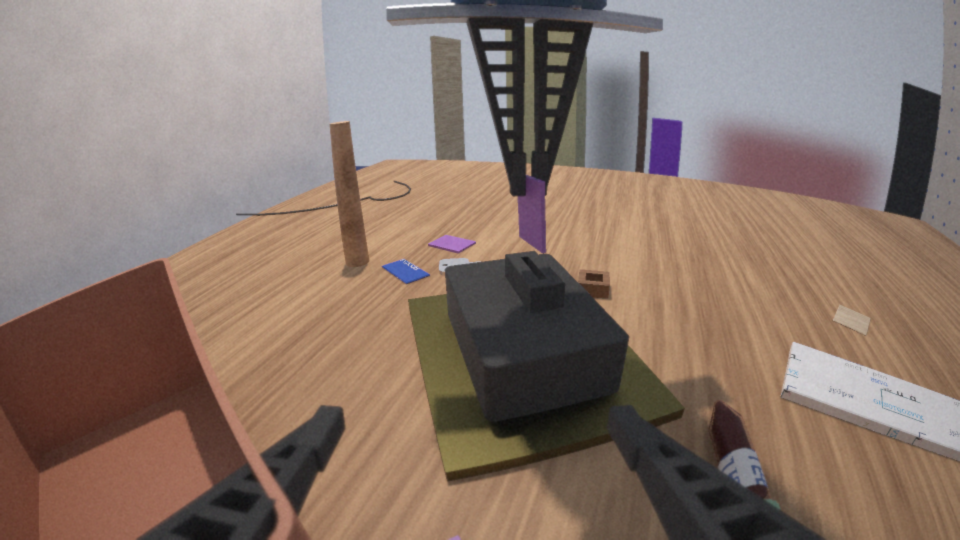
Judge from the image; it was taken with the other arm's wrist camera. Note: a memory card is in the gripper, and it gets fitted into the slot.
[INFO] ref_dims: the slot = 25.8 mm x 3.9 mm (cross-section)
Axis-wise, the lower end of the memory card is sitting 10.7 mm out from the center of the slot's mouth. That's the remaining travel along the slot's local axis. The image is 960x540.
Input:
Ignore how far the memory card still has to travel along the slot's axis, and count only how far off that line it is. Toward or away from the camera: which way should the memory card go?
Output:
Toward the camera

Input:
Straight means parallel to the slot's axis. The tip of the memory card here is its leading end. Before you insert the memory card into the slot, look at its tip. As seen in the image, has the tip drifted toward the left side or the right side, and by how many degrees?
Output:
The right side, 3 degrees

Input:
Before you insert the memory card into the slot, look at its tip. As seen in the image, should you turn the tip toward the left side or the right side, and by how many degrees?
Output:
The left side, 3 degrees

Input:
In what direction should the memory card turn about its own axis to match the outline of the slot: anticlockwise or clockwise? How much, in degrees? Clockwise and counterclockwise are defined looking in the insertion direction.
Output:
clockwise, 6°

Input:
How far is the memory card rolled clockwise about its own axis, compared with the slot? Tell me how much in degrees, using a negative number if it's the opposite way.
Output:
-6

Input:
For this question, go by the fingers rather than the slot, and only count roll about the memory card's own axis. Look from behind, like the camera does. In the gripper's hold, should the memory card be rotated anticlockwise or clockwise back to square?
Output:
It should be rotated clockwise by 15 degrees.

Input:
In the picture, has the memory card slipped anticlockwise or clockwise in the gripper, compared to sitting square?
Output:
anticlockwise

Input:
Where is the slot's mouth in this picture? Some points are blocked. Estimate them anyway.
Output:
[533, 267]

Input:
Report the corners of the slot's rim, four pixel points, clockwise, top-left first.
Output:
[520, 257], [527, 256], [547, 278], [539, 279]

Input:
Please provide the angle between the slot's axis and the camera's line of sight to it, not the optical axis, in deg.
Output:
65°

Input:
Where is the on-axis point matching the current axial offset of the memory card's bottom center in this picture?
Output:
[533, 246]

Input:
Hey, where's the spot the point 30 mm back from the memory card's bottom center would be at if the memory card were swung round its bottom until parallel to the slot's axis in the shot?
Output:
[532, 181]

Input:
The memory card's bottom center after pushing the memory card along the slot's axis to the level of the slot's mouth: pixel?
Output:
[531, 265]

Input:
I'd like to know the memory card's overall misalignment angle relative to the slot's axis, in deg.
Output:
3°
